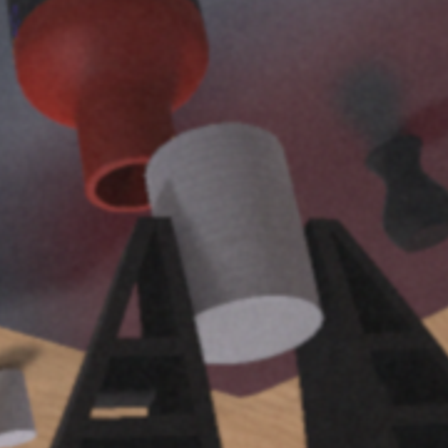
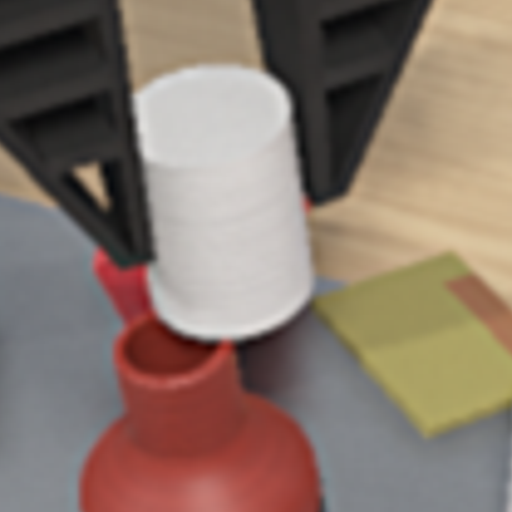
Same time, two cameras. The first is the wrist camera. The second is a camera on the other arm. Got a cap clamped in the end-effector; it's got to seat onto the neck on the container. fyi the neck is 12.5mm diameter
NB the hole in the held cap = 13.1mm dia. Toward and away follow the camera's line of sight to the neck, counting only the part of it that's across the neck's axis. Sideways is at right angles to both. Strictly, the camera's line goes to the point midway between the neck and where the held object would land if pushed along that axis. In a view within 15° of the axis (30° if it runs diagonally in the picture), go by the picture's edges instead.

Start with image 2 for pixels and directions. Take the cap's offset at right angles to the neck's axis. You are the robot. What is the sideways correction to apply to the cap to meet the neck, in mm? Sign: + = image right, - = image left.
-7.3 mm
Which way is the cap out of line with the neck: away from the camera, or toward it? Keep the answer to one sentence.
It is out of line away from the camera.
